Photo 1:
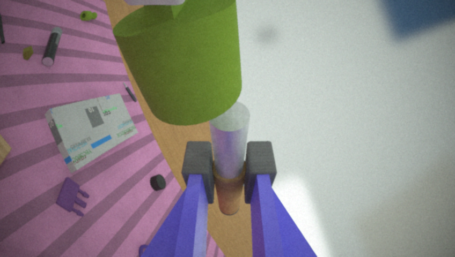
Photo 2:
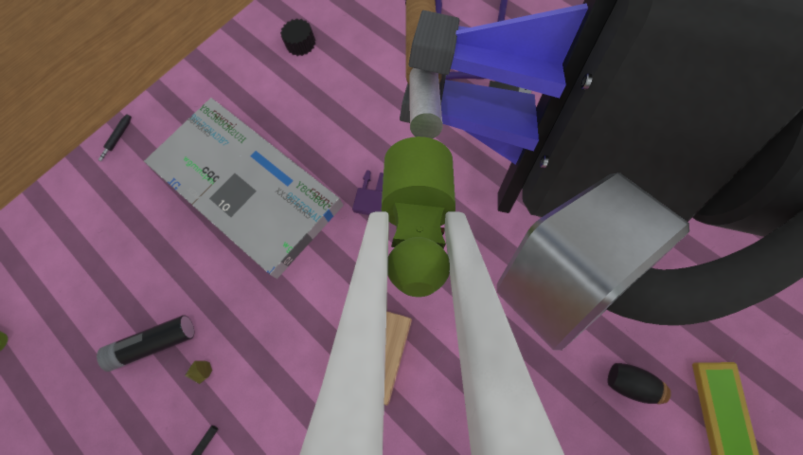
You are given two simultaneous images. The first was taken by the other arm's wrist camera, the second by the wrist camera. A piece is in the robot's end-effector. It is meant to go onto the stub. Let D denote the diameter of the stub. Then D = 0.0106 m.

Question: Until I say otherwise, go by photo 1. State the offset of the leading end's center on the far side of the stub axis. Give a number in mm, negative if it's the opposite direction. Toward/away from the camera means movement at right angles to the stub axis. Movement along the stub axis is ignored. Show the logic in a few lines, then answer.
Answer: Photo 1: leading end at [193, 88], stub at [229, 114]
Photo 2: leading end at [418, 161], stub at [426, 126]
Let g be the gap along the axis, d the offset away from photo 1's camera, and s the offset to the right in photo 1
s ≈ -7.9 mm
In photo 1 it looks 6.0 mm out along the axis: 0.66 g + 0.75 d + 0.09 s = 6.0
In photo 2 it looks -3.1 mm across the axis (right is positive): -0.99 d + 0.1 s = -3.1
Solving: g = 7.5 mm, d = 2.3 mm
Answer: +2.3
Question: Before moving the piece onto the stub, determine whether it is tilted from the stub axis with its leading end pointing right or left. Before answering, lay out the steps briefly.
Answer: Leading end at [193, 88]
10 mm back along its center line: [183, 51]
If it were straight, that would be at [188, 51]
The difference has a component of 4.5 px left
At about 4.98 px/mm, that's 4.5 / 4.98 = 0.9 mm
Its back end leans asin(0.9 / 10) = 5° that way, so its leading end points right
Answer: right
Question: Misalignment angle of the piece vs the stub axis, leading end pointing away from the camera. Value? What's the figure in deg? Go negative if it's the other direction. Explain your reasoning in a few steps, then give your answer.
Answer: If it were straight, the piece would be seen about 50° from end-on
It's seen about 51° from end-on
Its back end leans 51 - 50 = 1° farther from the camera, so its leading end points closer to the camera
Answer: -1
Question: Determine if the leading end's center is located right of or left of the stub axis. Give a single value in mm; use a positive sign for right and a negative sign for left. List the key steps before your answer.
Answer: Leading end at [193, 88], stub at [229, 114]
Gap along the axis ≈ 7.7 mm
Pushed straight on, it lands at [197, 110]
Its miss has a component of 30.9 px left
Scale that way ≈ 3.9 px/mm
Offset = 30.9 / 3.9 = 7.9 mm
Answer: -7.9
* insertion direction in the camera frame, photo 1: [0.00, 0.62, 0.78]
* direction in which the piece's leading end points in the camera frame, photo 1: [0.09, 0.62, 0.78]
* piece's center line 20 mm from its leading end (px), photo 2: [418, 210]
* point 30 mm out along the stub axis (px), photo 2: [429, 193]
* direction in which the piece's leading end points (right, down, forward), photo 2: [0.03, -0.82, 0.57]
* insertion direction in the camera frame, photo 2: [0.01, -0.77, 0.64]
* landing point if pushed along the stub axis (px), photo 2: [418, 146]
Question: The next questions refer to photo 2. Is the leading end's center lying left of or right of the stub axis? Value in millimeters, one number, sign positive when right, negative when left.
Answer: -3.0
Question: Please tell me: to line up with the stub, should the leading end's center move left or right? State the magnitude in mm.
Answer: 3.0 mm right
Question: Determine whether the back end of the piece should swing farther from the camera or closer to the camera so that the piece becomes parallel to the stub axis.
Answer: closer
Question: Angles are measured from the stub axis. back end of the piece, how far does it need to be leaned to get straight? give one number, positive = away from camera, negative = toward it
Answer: -5°
